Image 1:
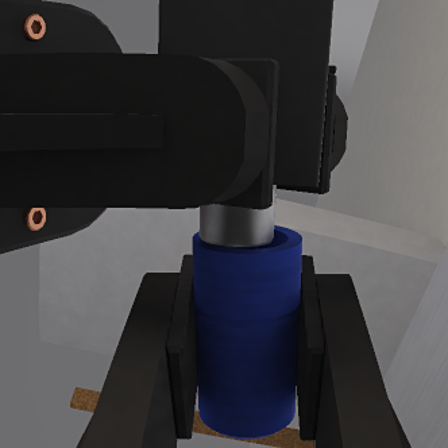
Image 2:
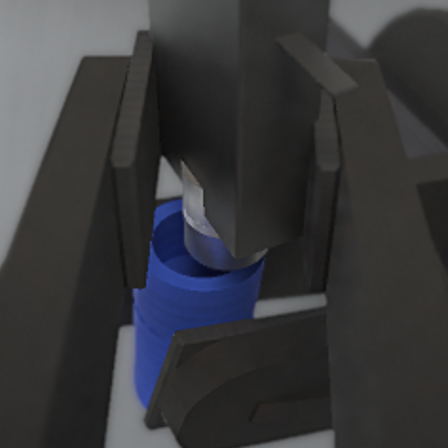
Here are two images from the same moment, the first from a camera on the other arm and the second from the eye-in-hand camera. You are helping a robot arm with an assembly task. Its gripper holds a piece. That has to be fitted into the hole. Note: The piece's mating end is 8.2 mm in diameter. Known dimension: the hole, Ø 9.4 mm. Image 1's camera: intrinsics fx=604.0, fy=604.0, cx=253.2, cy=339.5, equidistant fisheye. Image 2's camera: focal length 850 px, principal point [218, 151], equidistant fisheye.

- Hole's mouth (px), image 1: [247, 237]
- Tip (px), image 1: [236, 238]
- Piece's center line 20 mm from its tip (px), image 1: [244, 55]
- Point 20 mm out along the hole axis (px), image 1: [248, 59]
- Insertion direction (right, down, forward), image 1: [-0.01, 0.90, 0.44]
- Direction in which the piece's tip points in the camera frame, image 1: [-0.04, 0.93, 0.37]
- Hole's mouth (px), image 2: [200, 242]
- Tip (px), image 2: [227, 240]
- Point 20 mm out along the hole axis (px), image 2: [217, 66]
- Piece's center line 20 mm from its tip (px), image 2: [228, 63]
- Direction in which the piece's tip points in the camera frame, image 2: [0.00, 0.78, 0.63]
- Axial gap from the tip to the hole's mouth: 0 mm
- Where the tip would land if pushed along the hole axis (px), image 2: [227, 244]
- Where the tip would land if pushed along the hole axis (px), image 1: [236, 242]
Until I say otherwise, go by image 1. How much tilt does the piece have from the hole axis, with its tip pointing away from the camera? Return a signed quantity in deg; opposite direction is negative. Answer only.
-4
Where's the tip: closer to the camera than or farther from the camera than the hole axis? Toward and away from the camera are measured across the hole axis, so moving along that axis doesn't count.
Closer
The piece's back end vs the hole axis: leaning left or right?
Right
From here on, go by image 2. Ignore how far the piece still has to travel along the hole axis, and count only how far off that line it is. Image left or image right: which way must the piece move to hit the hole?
Image left
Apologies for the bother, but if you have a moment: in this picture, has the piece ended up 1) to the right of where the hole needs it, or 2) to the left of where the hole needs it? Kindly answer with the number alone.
1
